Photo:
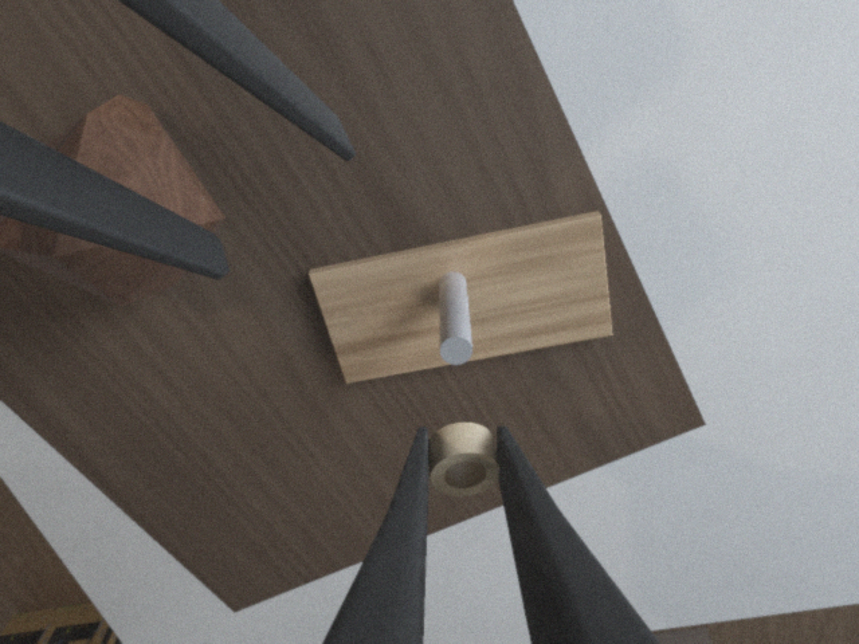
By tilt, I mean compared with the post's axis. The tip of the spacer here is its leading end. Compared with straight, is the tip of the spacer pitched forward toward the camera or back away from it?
The tip is pitched forward toward the camera.

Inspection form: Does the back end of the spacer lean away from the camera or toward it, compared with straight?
The back end leans 11° away from the camera.

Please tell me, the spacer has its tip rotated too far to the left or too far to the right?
Too far to the left.

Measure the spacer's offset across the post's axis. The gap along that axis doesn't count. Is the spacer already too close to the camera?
No
